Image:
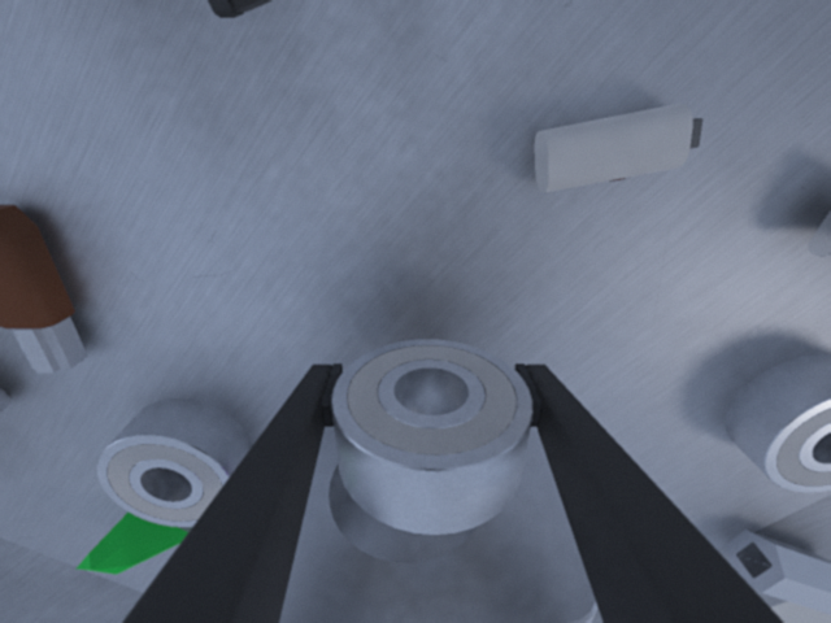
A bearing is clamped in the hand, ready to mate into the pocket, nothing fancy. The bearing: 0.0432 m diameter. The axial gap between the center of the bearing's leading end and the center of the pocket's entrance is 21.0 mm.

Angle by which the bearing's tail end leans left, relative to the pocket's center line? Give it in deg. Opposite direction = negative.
0.0
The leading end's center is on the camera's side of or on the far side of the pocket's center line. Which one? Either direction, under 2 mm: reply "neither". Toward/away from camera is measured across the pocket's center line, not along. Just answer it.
camera's side
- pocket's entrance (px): [407, 483]
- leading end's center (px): [429, 447]
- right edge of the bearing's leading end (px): [520, 449]
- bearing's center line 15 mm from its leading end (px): [431, 397]
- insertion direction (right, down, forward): [0.00, 0.89, 0.45]
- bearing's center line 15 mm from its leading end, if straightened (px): [431, 397]
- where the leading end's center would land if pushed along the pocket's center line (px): [427, 505]
